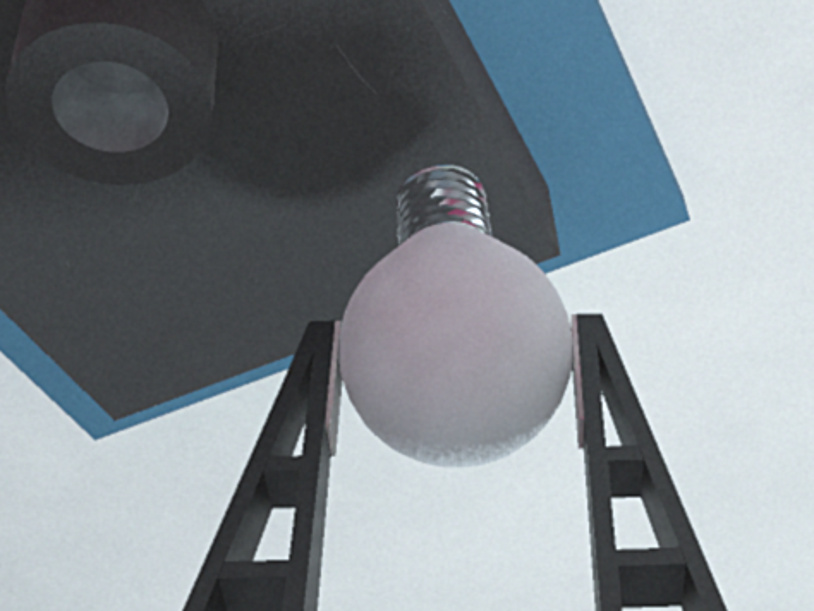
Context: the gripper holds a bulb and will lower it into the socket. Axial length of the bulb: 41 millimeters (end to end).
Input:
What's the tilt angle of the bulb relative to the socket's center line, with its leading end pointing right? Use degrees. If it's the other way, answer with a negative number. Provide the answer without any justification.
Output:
0
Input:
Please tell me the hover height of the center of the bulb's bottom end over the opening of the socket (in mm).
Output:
2 mm
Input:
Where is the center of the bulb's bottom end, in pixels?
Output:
[440, 198]
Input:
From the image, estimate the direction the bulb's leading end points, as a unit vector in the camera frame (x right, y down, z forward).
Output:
[-0.11, -0.72, 0.69]
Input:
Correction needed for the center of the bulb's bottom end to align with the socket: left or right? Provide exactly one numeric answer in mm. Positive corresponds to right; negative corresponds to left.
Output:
-41
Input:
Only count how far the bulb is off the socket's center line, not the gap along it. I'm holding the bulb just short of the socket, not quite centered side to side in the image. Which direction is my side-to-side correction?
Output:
Leftward.
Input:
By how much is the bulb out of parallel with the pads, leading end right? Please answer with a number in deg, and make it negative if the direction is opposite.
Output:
-5
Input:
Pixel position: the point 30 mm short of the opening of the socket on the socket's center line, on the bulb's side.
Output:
[84, 279]
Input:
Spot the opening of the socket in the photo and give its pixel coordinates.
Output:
[110, 108]
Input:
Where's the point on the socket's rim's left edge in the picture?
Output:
[52, 105]
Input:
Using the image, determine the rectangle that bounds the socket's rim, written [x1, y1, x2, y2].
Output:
[52, 61, 167, 151]
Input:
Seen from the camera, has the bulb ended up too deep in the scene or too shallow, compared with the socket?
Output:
Too deep
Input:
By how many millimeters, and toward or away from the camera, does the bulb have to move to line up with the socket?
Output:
11 mm toward the camera.
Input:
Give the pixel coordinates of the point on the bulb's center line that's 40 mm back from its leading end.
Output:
[464, 429]
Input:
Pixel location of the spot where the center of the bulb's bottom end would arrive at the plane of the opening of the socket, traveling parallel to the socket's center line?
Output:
[439, 188]
